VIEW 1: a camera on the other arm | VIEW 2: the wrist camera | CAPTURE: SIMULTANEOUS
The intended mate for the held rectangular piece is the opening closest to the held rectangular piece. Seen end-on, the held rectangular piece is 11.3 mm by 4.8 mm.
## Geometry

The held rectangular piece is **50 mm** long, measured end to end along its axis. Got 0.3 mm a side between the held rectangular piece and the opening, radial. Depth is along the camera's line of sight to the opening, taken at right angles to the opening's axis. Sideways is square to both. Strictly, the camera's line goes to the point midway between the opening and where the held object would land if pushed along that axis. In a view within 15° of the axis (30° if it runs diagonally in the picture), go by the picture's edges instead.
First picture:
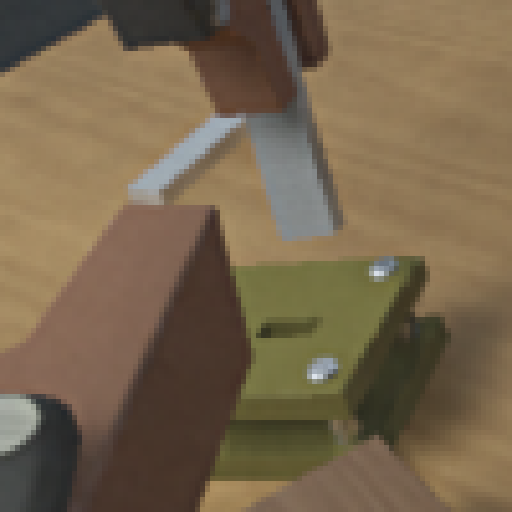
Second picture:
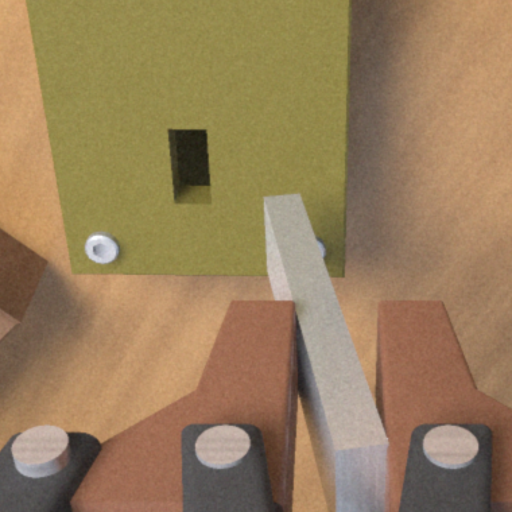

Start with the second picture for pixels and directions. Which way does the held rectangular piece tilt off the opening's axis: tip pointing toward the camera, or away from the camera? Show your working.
Tip at [283, 232]
30 mm back along its center line: [323, 365]
If it were straight, that would be at [270, 380]
The difference has a component of 20.0 px toward the camera
At about 7.17 px/mm, that's 20.0 / 7.17 = 2.8 mm
Its rear end leans asin(2.8 / 30) = 5° that way, so its tip points away from the camera
So: away
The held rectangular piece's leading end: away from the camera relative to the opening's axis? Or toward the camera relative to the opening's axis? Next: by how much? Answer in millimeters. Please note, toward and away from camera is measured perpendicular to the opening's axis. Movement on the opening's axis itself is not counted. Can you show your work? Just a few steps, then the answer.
The second picture: tip at [283, 232], opening at [190, 167]
The first picture: tip at [313, 232], opening at [287, 328]
Let g be the gap along the axis, d the offset away from the second picture's camera, and s the offset to the right in the second picture
s ≈ 14.0 mm
In the second picture it looks 5.1 mm out along the axis: 0.49 g + 0.87 d - 0.09 s = 5.1
In the first picture it looks 14.3 mm out along the axis: 0.87 g - 0.36 d + 0.34 s = 14.3
Solving: g = 11.3 mm, d = 0.9 mm
So: away, 0.9 mm
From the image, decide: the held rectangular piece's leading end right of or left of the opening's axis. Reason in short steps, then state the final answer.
Tip at [283, 232], opening at [190, 167]
Gap along the axis ≈ 11.3 mm
Pushed straight in, it lands at [286, 191]
Its miss has a component of 99.1 px right
Scale that way ≈ 7.07 px/mm
Offset = 99.1 / 7.07 = 14.0 mm
So: right
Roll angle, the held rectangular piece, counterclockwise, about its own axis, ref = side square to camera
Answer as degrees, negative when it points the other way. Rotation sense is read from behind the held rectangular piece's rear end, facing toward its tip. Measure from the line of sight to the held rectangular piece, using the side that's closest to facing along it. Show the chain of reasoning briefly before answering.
Across its tip, its midline runs from [265, 234] to [300, 231]
Square to the camera, that would run from [266, 238] to [300, 227]
So it's rolled about 13° clockwise
So: -13
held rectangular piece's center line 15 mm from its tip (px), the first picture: [290, 154]
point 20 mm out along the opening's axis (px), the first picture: [251, 234]
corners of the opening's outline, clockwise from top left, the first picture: [265, 320], [322, 318], [311, 336], [253, 338]
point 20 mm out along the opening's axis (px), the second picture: [169, 244]
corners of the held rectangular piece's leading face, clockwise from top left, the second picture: [263, 196], [299, 193], [301, 267], [267, 270]
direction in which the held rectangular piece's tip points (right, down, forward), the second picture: [-0.19, -0.51, 0.84]
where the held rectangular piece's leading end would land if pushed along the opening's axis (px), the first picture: [332, 284]
